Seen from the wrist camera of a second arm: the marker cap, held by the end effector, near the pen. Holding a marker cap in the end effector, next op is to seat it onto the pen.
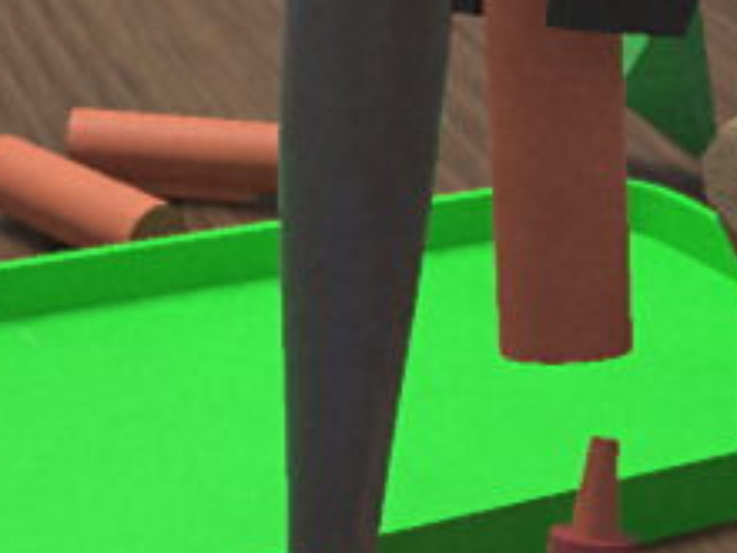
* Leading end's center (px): (565, 353)
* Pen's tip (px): (604, 439)
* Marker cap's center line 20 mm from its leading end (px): (558, 168)
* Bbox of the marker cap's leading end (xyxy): [498, 342, 632, 365]
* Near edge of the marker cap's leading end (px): (563, 364)
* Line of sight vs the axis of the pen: 79 degrees
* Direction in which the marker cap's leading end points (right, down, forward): [0.05, 0.99, 0.13]
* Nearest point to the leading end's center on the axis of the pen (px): (612, 370)
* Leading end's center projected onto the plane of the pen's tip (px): (558, 421)

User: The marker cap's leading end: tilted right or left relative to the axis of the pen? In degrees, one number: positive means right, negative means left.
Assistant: +8

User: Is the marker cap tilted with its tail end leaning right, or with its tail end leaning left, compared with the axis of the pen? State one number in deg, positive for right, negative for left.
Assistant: -8

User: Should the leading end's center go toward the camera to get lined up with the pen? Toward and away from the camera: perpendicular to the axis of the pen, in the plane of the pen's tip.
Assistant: Yes
